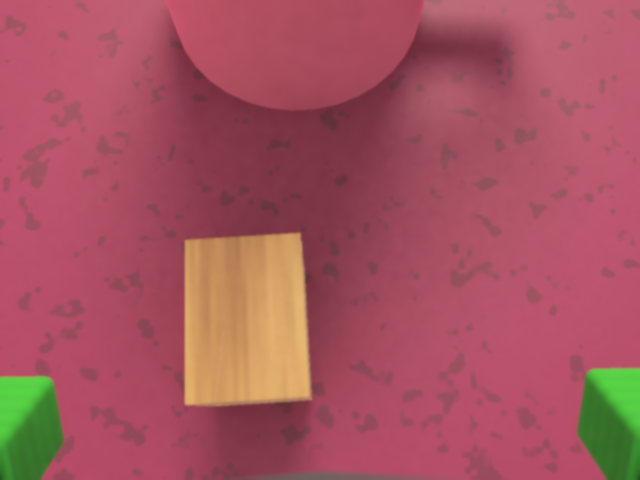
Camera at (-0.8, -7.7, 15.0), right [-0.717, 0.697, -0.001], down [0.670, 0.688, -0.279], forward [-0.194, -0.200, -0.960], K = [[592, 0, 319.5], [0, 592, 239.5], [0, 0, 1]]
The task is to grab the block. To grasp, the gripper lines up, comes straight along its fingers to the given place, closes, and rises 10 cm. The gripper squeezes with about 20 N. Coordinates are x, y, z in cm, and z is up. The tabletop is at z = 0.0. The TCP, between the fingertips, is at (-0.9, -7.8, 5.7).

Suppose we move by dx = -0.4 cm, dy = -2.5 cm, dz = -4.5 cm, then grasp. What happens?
It's held firmly, and lifts cleanly.

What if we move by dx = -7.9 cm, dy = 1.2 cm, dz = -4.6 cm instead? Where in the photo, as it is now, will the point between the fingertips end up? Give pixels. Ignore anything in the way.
(585, 210)

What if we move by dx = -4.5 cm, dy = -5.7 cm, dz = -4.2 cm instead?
(291, 110)

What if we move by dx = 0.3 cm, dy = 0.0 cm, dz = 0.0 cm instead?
(307, 423)

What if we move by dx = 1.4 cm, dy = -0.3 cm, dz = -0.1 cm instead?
(235, 459)
